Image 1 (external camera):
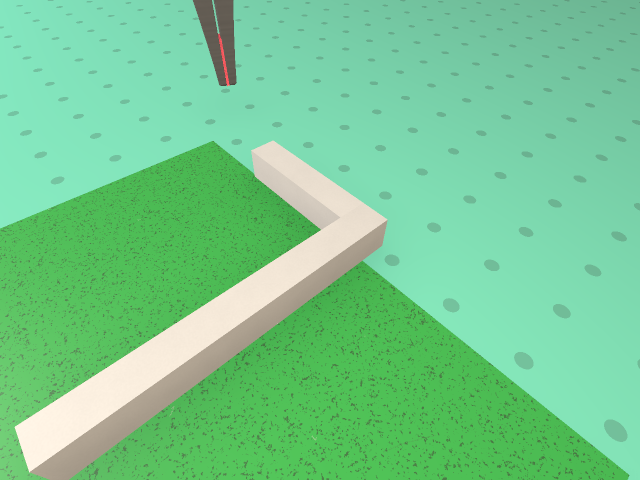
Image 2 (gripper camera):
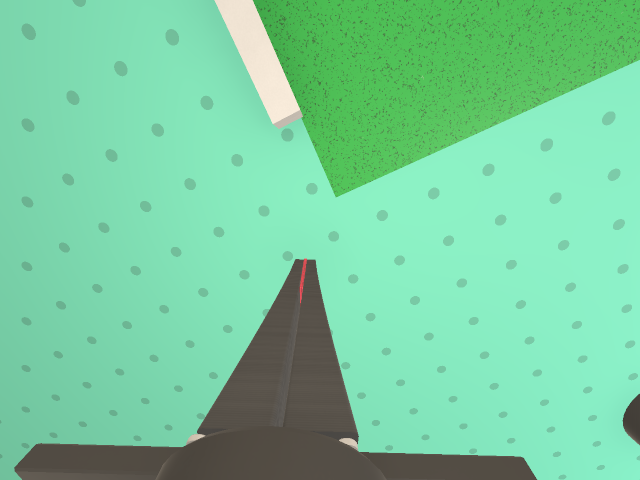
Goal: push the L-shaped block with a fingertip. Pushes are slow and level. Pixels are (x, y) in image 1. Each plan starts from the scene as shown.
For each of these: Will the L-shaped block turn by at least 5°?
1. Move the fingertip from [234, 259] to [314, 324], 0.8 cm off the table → Yes
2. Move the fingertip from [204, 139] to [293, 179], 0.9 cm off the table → Yes
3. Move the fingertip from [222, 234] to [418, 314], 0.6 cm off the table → Yes
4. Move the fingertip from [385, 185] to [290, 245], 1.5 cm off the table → No
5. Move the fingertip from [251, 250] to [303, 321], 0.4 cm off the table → No
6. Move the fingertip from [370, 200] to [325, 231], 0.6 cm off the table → No
